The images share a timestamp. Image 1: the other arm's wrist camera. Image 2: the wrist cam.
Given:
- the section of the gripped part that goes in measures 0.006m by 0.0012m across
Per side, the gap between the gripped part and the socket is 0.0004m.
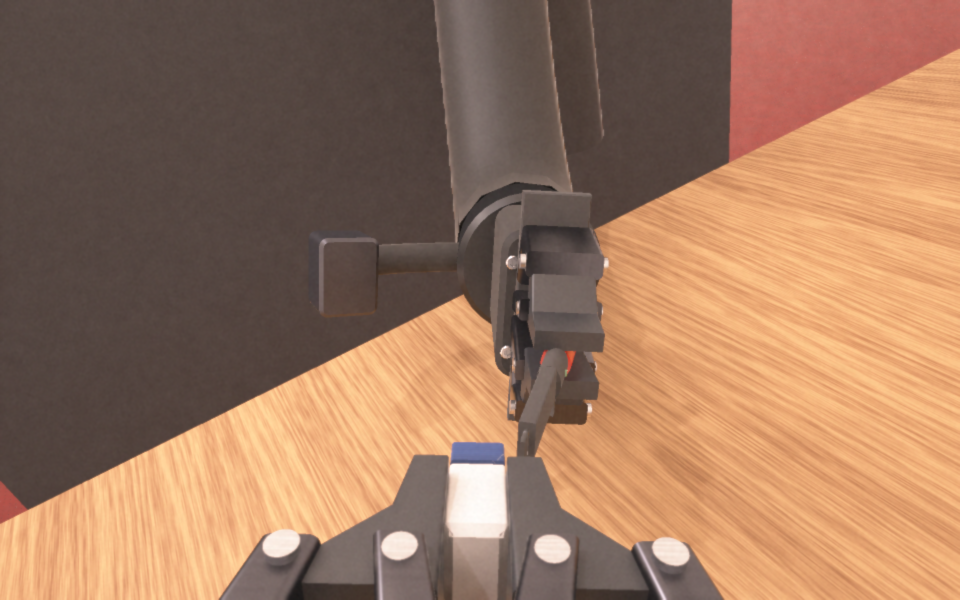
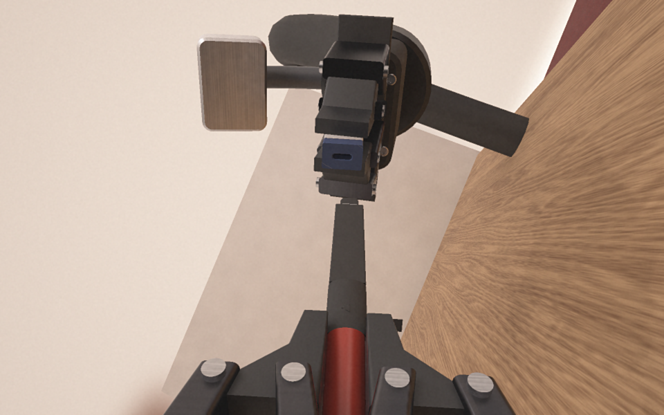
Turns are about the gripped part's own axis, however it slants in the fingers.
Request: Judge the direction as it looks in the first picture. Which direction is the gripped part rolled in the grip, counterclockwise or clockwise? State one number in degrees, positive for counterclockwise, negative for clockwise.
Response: 1
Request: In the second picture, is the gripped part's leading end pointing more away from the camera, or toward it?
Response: away
